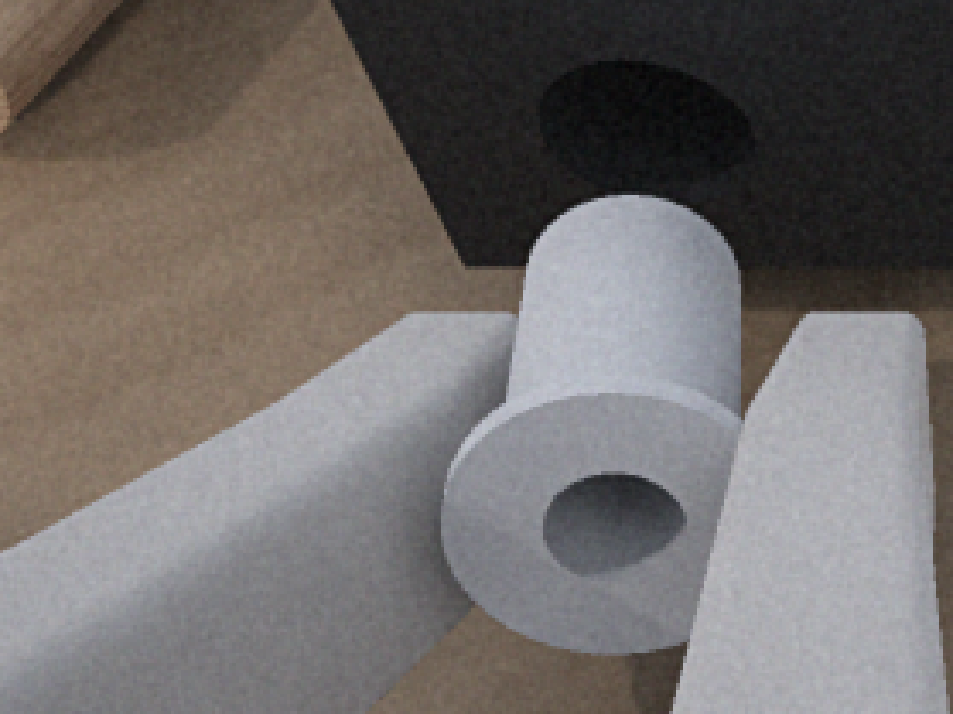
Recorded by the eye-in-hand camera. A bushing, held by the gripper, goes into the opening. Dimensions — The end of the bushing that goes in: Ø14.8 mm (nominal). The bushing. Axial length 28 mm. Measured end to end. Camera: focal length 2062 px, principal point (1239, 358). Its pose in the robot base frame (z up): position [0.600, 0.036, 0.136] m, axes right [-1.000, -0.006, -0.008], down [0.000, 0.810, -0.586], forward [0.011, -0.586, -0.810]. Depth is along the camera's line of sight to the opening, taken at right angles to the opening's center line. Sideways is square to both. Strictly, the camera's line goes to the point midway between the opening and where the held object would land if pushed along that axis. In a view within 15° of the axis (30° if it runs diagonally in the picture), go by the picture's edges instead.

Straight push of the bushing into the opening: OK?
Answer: Not yet. Swing the bushing's rear end 4.0 degrees to the left and 22.9 degrees away from the viewer, pivoting on its leading end. Move the bushing 1.4 mm to the left and 3.6 mm toward the viewer. Then slide it straight in.
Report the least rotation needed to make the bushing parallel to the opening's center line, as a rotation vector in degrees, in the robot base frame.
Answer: [-20, 0, -12]
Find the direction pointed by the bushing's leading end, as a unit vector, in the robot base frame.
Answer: [0.21, -0.92, -0.34]
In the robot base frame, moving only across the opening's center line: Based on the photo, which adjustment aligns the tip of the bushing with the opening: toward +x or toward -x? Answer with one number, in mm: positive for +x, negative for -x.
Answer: 0.0
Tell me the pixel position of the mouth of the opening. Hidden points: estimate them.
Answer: (648, 135)
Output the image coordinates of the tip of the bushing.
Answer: (634, 285)
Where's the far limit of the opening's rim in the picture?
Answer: (633, 200)
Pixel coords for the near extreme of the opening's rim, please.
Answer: (663, 65)
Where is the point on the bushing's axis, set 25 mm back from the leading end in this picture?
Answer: (618, 495)
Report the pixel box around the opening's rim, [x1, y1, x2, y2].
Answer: [538, 61, 756, 204]
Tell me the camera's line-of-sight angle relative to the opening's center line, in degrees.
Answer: 50.0 degrees
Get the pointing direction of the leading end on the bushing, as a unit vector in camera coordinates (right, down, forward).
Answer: [-0.20, -0.55, 0.81]
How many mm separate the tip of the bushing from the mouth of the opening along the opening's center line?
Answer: 10.9 mm
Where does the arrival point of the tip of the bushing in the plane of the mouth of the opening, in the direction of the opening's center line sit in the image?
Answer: (660, 170)
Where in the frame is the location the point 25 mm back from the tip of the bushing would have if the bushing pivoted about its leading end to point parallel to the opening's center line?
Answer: (565, 591)
